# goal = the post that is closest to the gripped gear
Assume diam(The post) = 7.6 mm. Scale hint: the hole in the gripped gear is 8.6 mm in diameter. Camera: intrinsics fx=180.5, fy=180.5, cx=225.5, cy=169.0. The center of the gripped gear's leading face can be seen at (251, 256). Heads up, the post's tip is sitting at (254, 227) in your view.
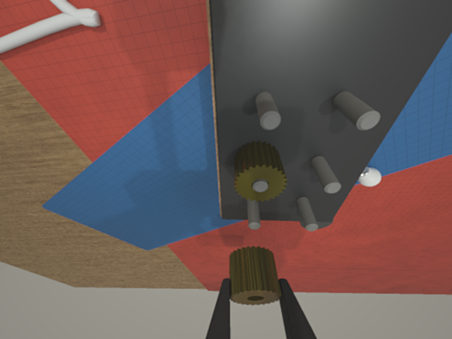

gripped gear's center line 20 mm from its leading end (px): (255, 296)
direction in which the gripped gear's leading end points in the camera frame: [0.00, -0.65, 0.76]
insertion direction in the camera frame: [0.04, -0.65, 0.76]
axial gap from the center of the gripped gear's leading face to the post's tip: 14 mm
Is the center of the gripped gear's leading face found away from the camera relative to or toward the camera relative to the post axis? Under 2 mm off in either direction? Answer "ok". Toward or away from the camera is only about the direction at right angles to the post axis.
away
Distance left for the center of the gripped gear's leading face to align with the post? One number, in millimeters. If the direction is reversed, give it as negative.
-3
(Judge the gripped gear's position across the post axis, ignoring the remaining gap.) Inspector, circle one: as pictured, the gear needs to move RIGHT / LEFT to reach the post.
Right
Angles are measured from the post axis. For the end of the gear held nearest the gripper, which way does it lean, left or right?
right
